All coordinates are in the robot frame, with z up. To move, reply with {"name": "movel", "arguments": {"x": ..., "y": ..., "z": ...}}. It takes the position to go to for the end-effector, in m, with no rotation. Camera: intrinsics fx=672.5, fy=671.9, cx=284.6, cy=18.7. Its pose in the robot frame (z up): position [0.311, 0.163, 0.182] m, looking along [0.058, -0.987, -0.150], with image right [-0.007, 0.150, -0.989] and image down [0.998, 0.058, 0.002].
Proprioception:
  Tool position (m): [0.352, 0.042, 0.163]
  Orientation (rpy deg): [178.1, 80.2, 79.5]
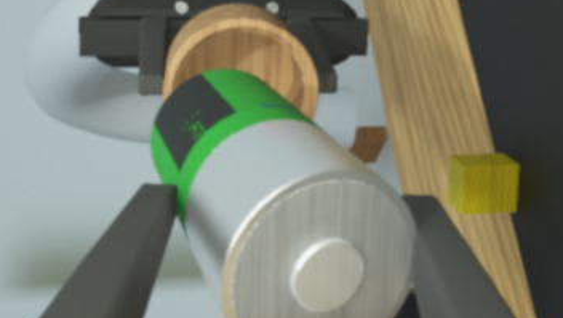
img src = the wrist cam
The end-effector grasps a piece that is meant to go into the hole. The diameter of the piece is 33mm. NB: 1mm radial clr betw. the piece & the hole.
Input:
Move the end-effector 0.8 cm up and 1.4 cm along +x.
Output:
{"name": "movel", "arguments": {"x": 0.366, "y": 0.042, "z": 0.171}}
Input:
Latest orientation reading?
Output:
[178.1, 80.2, 79.5]
